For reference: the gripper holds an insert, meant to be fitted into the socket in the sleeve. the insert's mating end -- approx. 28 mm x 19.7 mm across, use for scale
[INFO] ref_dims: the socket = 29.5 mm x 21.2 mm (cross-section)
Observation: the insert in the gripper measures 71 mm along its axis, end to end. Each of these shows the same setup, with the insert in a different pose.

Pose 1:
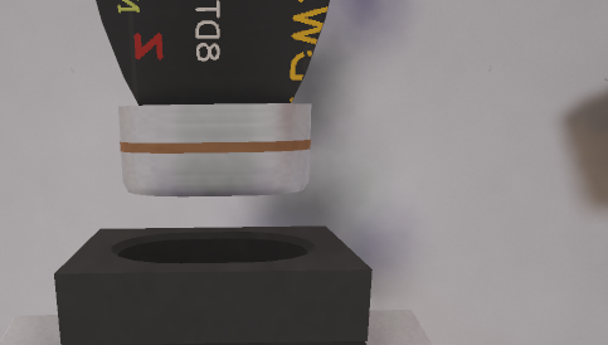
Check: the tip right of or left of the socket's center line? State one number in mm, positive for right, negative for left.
1
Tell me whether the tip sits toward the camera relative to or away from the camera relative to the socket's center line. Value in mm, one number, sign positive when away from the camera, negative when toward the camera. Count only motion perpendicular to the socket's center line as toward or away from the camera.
0
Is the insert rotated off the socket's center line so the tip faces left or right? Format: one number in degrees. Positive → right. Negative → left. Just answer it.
0.1
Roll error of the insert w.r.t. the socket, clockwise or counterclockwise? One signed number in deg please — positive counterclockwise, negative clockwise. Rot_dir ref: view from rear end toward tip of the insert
0.0

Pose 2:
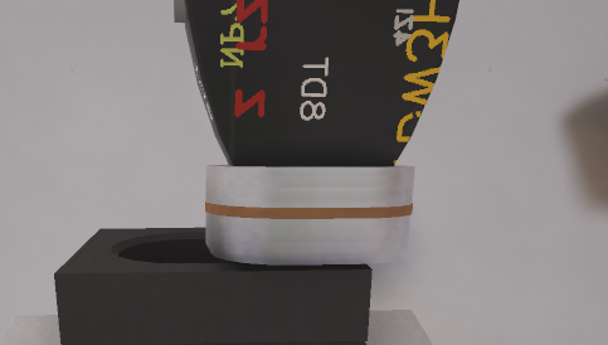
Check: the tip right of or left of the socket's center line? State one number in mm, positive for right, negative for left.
14
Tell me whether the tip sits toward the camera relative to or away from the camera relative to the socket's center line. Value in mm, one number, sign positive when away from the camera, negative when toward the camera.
-8
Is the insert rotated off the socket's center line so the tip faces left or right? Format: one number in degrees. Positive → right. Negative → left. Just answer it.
-0.6
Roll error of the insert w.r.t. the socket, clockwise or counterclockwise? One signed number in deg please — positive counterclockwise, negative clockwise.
3.8

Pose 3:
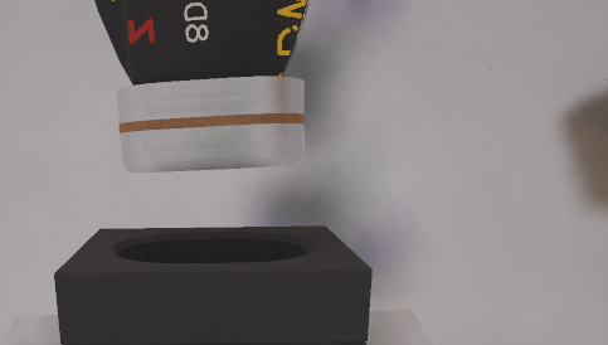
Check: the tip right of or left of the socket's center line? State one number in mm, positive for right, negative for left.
0
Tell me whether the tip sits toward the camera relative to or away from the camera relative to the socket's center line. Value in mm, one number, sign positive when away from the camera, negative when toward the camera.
3
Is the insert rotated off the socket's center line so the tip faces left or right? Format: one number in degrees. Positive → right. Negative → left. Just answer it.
2.1
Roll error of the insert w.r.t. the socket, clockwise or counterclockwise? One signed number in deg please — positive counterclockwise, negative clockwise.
-7.6

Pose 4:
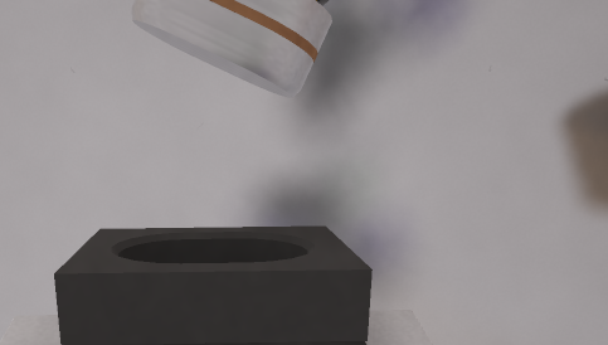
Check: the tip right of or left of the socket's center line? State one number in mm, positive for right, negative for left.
0
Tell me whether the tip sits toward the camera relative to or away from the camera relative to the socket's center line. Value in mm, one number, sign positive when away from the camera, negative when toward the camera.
7
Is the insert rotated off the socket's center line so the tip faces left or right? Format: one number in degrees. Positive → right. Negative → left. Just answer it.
-24.7
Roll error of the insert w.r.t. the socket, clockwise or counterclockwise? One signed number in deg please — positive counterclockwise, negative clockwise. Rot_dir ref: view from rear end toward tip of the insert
-6.5

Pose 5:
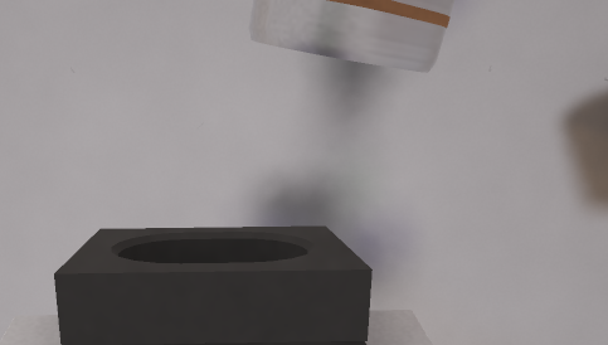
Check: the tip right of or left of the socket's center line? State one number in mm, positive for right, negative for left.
18
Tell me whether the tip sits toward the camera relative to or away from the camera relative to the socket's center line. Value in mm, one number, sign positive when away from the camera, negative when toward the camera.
-1
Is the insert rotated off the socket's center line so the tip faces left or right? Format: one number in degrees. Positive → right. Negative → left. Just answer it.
-10.9
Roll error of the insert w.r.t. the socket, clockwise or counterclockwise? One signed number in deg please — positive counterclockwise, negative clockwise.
34.4

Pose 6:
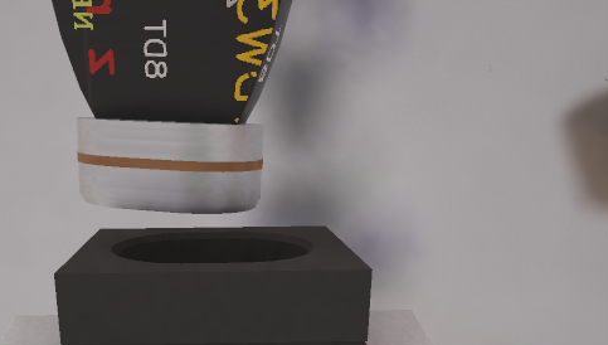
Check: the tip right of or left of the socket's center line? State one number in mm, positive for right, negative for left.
-7
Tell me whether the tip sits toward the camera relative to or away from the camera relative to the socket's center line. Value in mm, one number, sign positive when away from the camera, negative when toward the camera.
2
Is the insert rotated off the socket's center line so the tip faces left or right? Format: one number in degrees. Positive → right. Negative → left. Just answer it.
-2.7
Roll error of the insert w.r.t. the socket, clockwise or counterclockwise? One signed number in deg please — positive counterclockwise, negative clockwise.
-14.0

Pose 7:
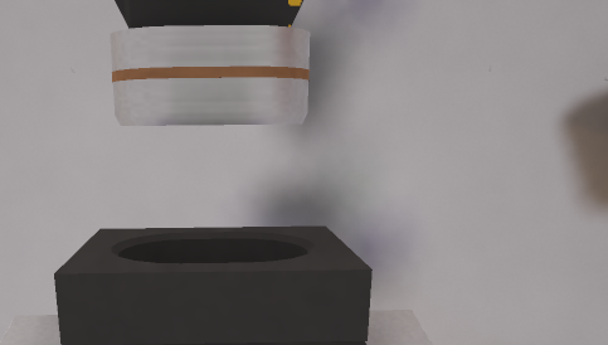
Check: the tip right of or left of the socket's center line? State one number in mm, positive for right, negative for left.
0
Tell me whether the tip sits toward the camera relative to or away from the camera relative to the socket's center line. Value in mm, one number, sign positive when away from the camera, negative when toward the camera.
0
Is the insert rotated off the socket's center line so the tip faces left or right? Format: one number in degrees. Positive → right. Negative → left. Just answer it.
0.0
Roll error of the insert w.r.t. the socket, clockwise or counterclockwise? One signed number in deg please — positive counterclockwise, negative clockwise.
0.0

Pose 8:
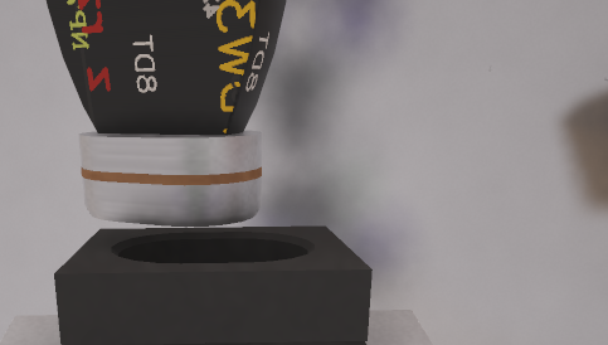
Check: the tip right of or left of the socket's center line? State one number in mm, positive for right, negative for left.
-6
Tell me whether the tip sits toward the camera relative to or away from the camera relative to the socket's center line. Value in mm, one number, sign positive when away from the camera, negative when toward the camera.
2
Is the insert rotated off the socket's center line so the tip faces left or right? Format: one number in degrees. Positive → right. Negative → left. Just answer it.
0.3
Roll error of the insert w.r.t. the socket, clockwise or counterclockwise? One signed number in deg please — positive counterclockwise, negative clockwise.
-25.6
